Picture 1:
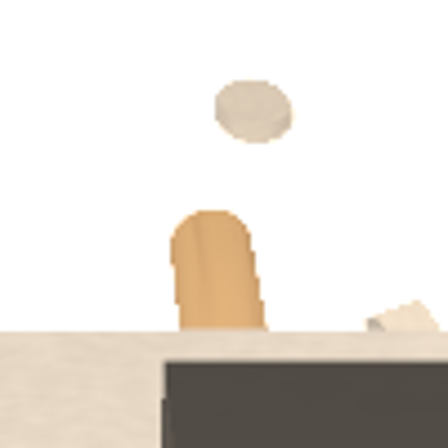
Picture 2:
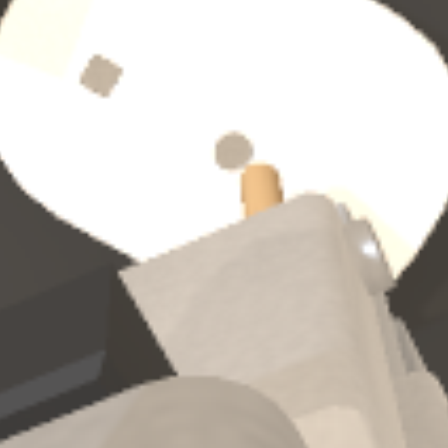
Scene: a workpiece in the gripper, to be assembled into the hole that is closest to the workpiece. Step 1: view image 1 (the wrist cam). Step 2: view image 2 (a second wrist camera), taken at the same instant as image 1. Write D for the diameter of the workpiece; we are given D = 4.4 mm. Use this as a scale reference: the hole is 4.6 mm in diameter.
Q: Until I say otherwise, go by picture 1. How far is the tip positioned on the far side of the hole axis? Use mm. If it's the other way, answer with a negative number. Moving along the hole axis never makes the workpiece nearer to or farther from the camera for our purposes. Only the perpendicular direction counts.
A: -1.1
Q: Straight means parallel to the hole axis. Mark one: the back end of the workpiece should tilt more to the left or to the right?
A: left
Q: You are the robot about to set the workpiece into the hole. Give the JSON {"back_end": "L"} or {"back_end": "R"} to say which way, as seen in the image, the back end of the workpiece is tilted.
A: {"back_end": "R"}
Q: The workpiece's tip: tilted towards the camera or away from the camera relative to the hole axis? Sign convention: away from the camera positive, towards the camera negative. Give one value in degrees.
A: +14
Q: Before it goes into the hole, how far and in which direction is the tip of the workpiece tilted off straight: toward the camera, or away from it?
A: 14° away from the camera
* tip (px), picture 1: (210, 245)
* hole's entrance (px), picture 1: (252, 112)
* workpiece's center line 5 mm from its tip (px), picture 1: (217, 290)
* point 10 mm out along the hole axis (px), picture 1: (229, 222)
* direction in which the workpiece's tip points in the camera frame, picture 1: [0.00, -0.44, 0.90]
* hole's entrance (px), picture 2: (234, 152)
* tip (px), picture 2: (260, 180)
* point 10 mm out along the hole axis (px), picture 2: (246, 167)
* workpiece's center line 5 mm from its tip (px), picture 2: (263, 202)
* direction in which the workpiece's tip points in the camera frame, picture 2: [0.00, -0.44, 0.90]
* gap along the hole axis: 13.5 mm
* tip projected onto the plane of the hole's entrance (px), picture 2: (243, 158)
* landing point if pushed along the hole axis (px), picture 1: (242, 95)
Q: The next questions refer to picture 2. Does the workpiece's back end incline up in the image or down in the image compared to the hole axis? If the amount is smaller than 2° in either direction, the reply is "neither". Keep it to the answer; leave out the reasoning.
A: down
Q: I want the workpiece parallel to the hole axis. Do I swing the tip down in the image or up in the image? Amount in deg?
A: down, 16°
